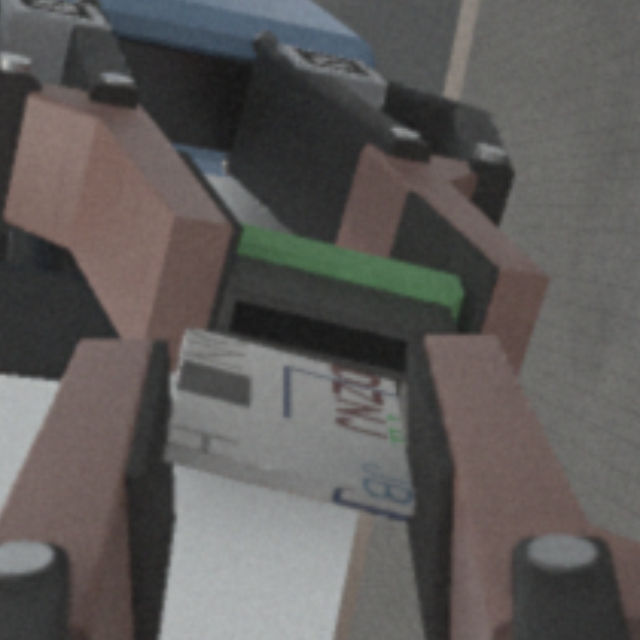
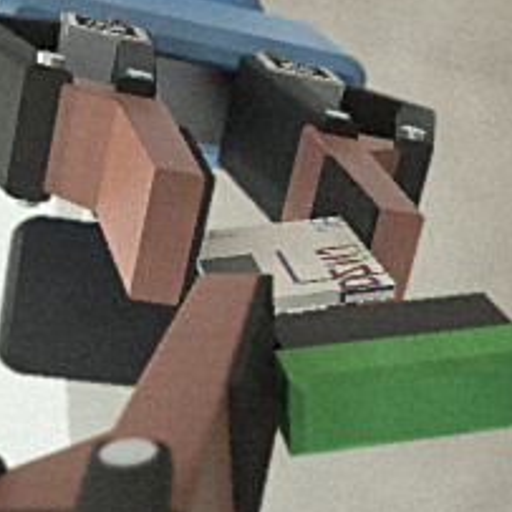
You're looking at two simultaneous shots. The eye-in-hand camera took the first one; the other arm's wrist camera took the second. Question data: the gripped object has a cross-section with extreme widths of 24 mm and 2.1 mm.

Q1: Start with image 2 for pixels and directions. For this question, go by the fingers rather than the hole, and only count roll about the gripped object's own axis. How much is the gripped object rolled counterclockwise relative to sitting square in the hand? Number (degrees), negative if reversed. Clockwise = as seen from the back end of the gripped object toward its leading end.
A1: -16

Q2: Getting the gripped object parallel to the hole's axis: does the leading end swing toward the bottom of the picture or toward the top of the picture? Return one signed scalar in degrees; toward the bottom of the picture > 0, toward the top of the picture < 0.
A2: 0
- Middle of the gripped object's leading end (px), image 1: (289, 362)
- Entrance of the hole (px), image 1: (338, 341)
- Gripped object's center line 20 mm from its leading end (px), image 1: (289, 432)
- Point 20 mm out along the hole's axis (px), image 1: (344, 405)
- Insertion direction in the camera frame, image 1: [-0.01, -0.34, 0.94]
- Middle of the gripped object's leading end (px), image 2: (309, 301)
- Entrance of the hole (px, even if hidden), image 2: (376, 326)
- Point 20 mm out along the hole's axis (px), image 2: (339, 274)
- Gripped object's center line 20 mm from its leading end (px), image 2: (280, 254)
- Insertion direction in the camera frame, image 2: [0.28, 0.35, -0.89]
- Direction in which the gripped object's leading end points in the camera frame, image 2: [0.29, 0.34, -0.89]
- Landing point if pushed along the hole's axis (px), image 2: (328, 333)
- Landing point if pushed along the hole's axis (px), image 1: (288, 327)

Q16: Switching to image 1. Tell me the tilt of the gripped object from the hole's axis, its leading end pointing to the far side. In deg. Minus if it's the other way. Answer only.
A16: 0
